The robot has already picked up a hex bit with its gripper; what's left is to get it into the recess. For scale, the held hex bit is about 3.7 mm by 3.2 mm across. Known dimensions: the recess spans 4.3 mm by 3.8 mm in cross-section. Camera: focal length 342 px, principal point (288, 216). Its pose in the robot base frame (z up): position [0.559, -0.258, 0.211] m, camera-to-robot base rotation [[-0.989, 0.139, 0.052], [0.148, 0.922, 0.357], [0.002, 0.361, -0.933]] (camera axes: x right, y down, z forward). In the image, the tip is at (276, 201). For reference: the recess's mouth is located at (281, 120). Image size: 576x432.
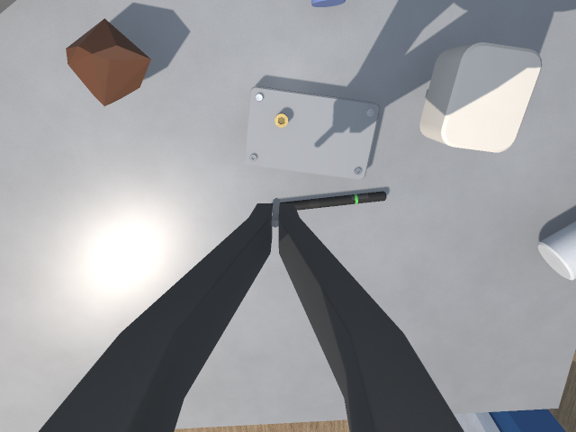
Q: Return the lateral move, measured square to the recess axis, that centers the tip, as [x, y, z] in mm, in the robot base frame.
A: [-7.4, -34.9, 0.0]
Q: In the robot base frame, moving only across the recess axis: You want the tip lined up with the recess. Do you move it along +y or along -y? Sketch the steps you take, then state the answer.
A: Move right ≈ 2.1 mm, along [-0.99, 0.15, 0.00]
Move toward the bottom of the picture ≈ -35.6 mm, along [0.15, 0.99, 0.00]
y: 2.1 × 0.15 + -35.6 × 0.99 = -34.9 mm
Answer: -y
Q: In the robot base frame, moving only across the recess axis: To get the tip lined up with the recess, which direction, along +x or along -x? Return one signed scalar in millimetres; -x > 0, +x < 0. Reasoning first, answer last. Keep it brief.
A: Move right ≈ 2.1 mm, along [-0.99, 0.15, 0.00]
Move toward the bottom of the picture ≈ -35.6 mm, along [0.15, 0.99, 0.00]
x: 2.1 × -0.99 + -35.6 × 0.15 = -7.4 mm
Answer: 7.4
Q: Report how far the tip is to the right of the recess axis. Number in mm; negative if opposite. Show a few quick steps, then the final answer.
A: Tip at (276, 201), recess at (281, 120)
Gap along the axis ≈ 32.7 mm
Pushed straight in, it lands at (278, 183)
Its miss has a component of 3.8 px left
Scale that way ≈ 1.75 px/mm
Offset = 3.8 / 1.75 = 2.2 mm
Answer: -2.2
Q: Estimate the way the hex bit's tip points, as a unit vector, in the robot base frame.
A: [0.02, 0.02, -1.00]
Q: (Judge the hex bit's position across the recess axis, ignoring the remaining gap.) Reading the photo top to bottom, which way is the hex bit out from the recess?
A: Toward the bottom
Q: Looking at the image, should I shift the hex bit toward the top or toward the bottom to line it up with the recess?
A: Shift it toward the top of the image.
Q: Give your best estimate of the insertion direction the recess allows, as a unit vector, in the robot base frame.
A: [0.00, 0.00, -1.00]
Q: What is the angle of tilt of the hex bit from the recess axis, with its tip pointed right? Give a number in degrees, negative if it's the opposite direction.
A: -1
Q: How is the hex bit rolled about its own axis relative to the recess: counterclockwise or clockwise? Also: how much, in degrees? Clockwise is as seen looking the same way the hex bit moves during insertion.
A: Can't tell exactly from this view: probably between 16 degrees clockwise and 19 degrees counterclockwise. A closer look or another angle would help.
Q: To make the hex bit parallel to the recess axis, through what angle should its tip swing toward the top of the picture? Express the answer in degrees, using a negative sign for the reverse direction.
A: 1
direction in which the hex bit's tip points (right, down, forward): [-0.02, -0.34, 0.94]
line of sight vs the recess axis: 6 degrees
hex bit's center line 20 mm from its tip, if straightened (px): (275, 215)
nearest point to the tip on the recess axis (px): (280, 127)
